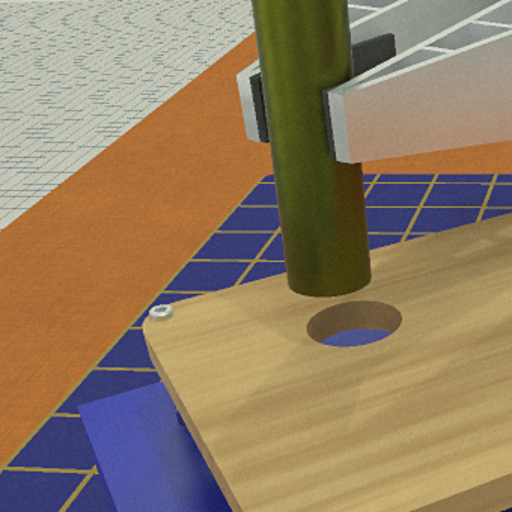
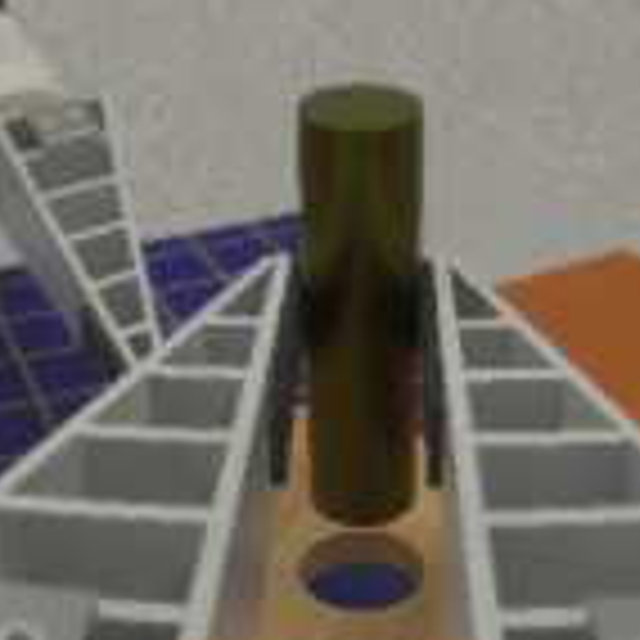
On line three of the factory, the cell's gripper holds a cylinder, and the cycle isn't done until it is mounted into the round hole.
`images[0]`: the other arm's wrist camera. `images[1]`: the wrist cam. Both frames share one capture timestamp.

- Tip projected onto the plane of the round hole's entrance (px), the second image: (363, 550)
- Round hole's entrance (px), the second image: (362, 569)
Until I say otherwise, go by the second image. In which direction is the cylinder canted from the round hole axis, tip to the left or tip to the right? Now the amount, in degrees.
0°
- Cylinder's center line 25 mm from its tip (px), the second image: (361, 372)
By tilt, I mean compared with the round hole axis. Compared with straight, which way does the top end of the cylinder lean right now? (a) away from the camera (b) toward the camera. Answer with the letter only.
b
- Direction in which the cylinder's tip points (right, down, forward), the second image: [0.00, 0.95, 0.30]
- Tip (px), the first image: (329, 279)
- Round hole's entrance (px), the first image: (354, 322)
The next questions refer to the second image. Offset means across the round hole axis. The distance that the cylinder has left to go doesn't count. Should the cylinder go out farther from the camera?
No
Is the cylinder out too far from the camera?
Yes
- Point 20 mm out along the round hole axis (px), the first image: (342, 241)
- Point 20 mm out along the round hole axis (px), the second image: (361, 477)
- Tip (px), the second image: (362, 492)
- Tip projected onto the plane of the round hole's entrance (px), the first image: (338, 332)
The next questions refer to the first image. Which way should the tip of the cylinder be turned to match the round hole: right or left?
Right
